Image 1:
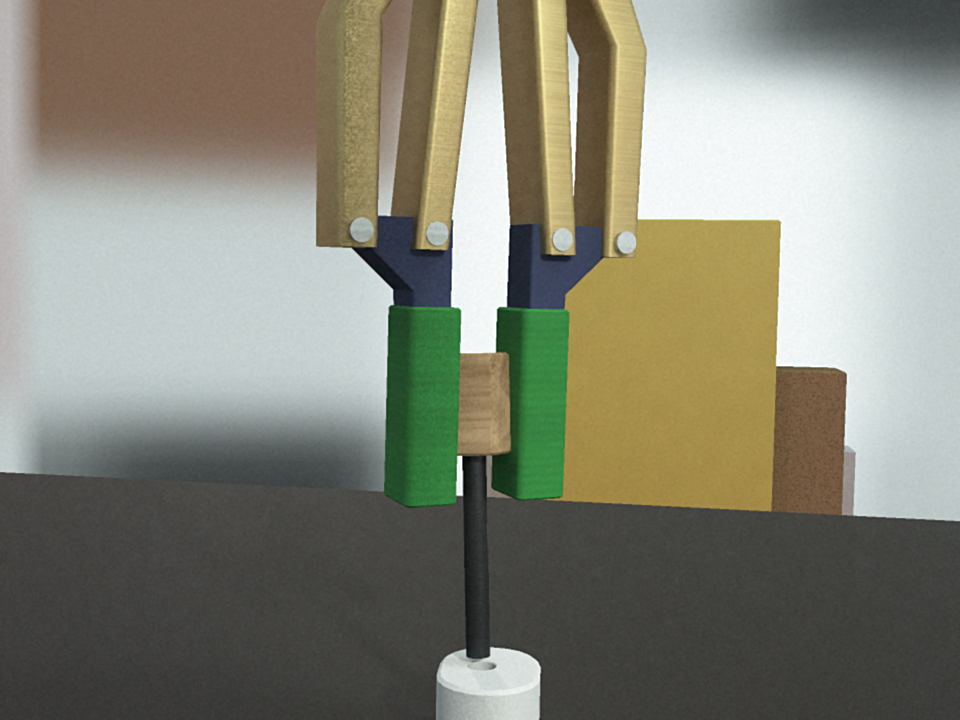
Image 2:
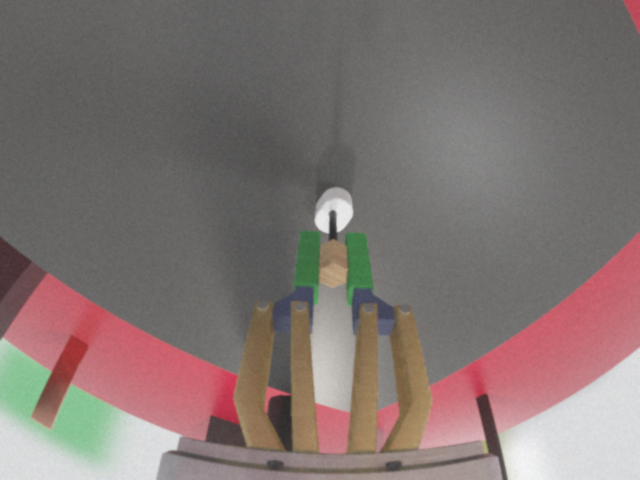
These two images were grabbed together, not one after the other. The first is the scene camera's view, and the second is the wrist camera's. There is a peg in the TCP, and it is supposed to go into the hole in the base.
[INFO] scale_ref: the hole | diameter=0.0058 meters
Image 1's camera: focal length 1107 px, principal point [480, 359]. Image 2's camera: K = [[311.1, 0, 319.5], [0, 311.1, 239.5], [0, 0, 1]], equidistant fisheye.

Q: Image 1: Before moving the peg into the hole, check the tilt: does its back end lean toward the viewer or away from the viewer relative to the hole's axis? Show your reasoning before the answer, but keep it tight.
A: Tip at [478, 655]
50 mm back along its center line: [473, 411]
If it were straight, that would be at [482, 412]
The difference has a component of 1.7 px away from the viewer
At about 0.51 px/mm, that's 1.7 / 0.51 = 3.3 mm
Its back end leans asin(3.3 / 50) = 4° that way, so its tip points toward the viewer
Answer: away
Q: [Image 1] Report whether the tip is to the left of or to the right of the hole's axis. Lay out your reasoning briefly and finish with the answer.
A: Tip at [478, 655], hole at [481, 665]
Gap along the axis ≈ 1.5 mm
Pushed straight in, it lands at [478, 662]
Its miss has a component of 3.6 px to the left
Scale that way ≈ 4.9 px/mm
Offset = 3.6 / 4.9 = 0.7 mm
Answer: left
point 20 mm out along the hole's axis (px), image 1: [483, 568]
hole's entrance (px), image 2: [332, 214]
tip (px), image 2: [332, 213]
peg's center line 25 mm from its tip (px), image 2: [333, 234]
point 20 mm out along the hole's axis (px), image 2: [333, 232]
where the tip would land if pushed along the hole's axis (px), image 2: [332, 212]
